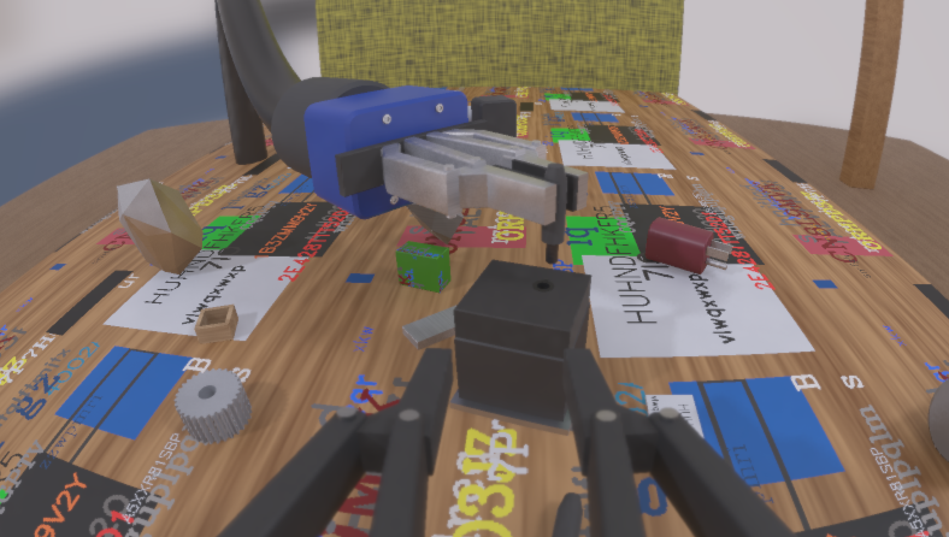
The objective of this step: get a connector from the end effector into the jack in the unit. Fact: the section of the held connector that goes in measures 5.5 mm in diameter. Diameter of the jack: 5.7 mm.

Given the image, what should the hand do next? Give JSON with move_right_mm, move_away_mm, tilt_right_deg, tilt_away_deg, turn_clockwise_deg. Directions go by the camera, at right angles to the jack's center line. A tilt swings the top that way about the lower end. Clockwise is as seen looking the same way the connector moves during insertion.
{"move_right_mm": -3.2, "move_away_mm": -2.2, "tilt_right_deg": 0, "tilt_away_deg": 0, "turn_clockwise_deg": 0}
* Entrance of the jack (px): (543, 285)
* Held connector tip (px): (551, 262)
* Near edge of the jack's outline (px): (543, 289)
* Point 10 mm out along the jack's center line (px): (544, 266)
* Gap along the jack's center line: 10.9 mm
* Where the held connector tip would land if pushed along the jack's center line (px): (550, 283)
